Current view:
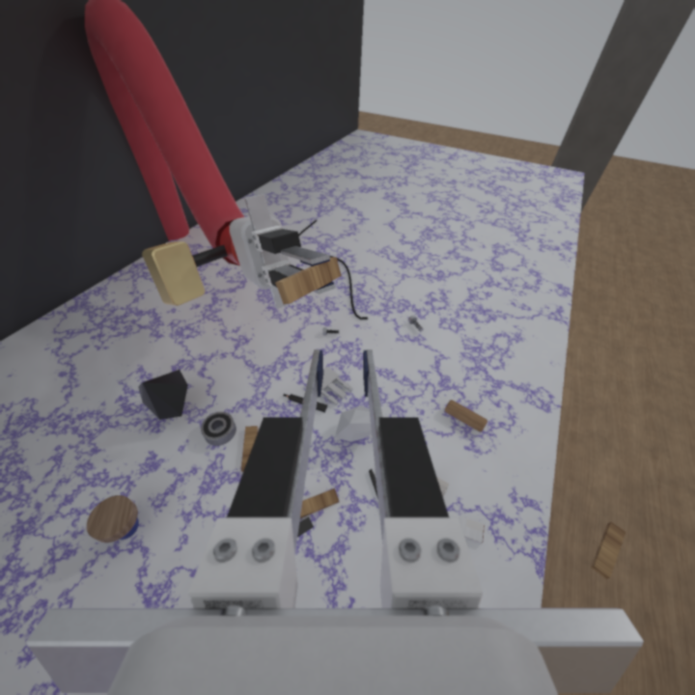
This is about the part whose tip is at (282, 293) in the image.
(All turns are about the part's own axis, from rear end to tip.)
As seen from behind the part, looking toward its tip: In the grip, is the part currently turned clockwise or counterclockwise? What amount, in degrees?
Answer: 8° clockwise
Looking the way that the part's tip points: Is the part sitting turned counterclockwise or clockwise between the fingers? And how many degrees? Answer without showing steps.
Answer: 8° clockwise
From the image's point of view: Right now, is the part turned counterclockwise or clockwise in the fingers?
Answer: counterclockwise
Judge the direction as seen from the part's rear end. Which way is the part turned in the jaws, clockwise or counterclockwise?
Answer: clockwise
